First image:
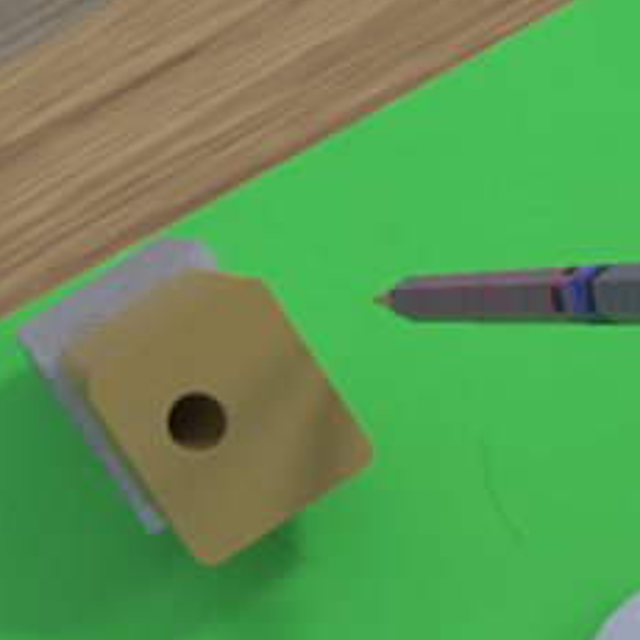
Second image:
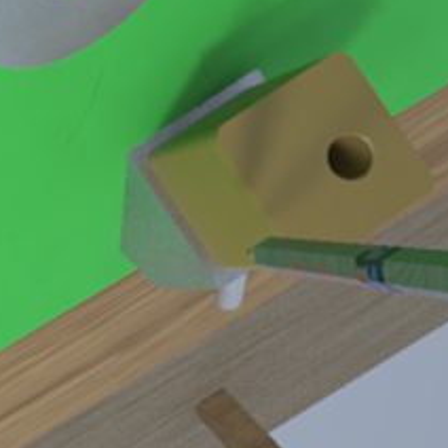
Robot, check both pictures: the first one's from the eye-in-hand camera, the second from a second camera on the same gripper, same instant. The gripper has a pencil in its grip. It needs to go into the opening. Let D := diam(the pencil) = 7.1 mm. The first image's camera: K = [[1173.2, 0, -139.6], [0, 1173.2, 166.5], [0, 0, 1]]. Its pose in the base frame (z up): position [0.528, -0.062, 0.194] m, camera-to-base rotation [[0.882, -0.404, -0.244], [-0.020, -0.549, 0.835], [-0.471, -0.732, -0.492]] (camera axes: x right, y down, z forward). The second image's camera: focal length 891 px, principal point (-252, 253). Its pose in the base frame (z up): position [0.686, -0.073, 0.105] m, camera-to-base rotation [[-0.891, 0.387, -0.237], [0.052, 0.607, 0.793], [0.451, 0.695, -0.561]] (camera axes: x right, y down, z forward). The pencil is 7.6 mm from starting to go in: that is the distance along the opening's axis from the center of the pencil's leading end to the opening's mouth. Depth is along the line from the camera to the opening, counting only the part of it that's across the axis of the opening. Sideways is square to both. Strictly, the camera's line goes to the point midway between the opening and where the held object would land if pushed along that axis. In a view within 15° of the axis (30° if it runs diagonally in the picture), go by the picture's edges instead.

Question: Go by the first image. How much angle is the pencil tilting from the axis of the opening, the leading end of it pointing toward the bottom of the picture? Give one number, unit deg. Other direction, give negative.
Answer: 7

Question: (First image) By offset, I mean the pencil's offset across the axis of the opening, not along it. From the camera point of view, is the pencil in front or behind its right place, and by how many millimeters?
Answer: Behind, 17.4 mm

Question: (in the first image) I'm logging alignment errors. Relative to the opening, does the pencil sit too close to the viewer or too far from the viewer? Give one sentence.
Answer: It sits too far from the viewer.

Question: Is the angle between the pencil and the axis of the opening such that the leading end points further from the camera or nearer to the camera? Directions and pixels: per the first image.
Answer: Nearer

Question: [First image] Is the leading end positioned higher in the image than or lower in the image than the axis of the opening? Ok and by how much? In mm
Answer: 29.5 mm higher

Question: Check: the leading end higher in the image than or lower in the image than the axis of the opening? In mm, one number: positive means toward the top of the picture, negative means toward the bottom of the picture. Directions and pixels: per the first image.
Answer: 29.5
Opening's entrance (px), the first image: (197, 423)
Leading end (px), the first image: (375, 300)
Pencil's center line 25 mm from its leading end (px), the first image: (468, 297)
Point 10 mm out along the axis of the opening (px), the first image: (214, 435)
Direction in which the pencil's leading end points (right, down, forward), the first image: [-0.08, 0.12, 0.99]
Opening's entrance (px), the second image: (351, 156)
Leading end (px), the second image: (249, 251)
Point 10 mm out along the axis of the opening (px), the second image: (382, 149)
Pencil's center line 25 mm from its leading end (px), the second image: (308, 258)
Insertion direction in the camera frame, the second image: [0.02, 0.04, 1.00]
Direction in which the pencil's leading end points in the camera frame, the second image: [0.12, -0.05, 0.99]
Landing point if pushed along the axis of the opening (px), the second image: (230, 252)
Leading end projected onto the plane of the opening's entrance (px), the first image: (356, 296)
